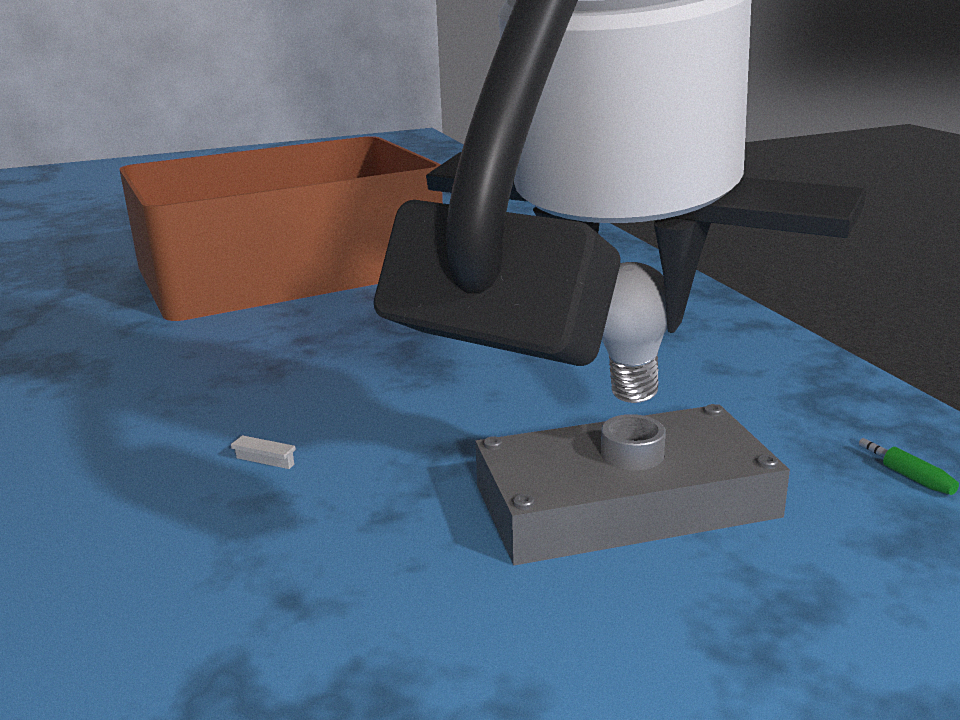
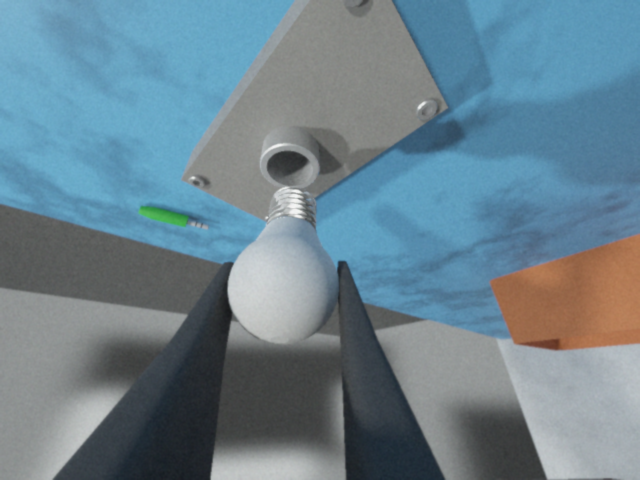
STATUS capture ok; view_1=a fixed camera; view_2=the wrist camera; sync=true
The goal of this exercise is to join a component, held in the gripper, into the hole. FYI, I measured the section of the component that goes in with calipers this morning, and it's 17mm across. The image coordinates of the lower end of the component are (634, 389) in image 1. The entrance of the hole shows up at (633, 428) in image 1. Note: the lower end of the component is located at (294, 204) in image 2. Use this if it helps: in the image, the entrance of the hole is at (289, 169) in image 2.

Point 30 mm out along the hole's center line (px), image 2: (284, 235)
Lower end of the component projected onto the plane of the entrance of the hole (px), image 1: (633, 422)
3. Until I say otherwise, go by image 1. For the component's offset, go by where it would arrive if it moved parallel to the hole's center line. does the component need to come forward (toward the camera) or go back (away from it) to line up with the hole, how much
forward, 5 mm
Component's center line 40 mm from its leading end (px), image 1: (630, 293)
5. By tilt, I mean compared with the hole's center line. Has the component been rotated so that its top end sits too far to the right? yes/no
no
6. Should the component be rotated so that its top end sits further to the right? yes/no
yes
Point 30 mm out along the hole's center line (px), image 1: (636, 351)
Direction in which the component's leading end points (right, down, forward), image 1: [0.14, 0.81, 0.57]
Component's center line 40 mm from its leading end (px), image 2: (283, 301)
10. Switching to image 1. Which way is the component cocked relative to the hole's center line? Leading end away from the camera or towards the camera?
Away
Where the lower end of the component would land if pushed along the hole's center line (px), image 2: (295, 178)
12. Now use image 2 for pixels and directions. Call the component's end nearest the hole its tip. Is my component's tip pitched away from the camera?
Yes.
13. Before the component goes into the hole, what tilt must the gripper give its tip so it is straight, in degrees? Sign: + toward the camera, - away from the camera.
+12°
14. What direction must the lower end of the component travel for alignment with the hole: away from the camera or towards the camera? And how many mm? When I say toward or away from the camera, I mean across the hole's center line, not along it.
Towards, 4 mm
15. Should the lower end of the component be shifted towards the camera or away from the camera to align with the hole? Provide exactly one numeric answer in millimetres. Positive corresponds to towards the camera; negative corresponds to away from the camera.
4
